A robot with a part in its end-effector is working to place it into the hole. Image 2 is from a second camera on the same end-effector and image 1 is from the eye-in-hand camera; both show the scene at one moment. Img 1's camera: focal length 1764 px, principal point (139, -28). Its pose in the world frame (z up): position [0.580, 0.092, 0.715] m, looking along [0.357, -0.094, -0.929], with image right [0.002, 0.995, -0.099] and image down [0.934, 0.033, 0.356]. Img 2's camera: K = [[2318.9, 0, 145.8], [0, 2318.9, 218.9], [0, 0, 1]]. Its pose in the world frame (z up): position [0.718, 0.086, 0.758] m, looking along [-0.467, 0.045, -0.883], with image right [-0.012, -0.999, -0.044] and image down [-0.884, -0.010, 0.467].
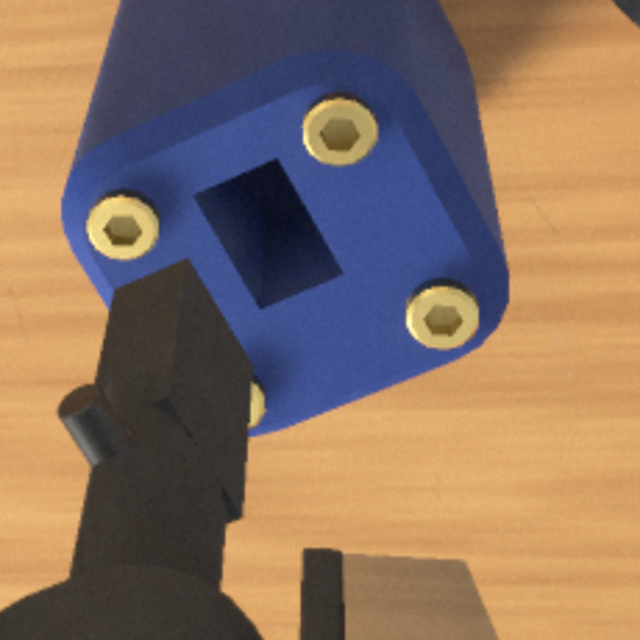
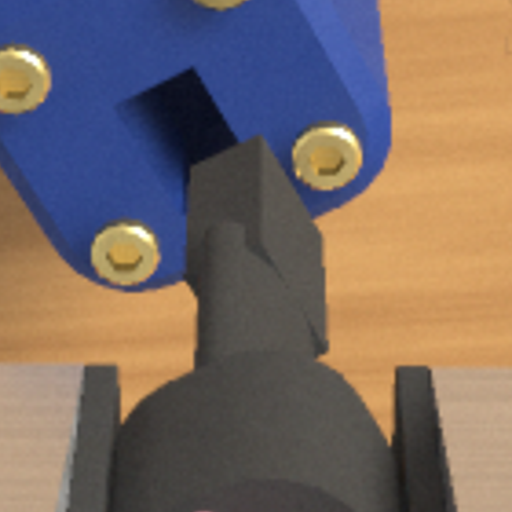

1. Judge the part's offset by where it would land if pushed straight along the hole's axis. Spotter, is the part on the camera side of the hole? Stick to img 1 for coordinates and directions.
No
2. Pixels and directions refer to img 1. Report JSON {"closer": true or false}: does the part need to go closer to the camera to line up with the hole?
{"closer": true}
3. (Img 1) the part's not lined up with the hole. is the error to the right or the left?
to the left
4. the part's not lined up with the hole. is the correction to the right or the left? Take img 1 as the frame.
to the right
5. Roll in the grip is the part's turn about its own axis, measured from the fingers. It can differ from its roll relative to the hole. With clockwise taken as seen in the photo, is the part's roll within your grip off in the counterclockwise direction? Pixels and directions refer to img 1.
Yes
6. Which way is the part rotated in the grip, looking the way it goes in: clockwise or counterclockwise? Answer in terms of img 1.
counterclockwise
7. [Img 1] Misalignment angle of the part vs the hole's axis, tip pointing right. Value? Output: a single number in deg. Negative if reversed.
0
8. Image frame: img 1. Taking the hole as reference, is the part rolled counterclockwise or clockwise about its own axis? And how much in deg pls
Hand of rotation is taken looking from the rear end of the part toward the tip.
0°
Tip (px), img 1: (184, 324)
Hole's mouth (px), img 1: (268, 235)
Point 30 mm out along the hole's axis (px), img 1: (251, 500)
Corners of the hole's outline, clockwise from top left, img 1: (192, 195), (277, 157), (344, 274), (259, 309)
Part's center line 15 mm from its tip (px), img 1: (165, 462)
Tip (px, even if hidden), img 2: (257, 199)
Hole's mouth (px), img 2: (187, 142)
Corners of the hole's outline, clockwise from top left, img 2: (112, 106), (193, 65), (260, 178), (181, 216)
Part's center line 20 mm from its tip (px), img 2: (256, 346)
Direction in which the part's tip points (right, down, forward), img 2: [0.04, -0.47, 0.88]
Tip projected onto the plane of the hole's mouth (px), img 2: (257, 131)
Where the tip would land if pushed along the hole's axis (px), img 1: (195, 242)
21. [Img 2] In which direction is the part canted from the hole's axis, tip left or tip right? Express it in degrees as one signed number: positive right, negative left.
0
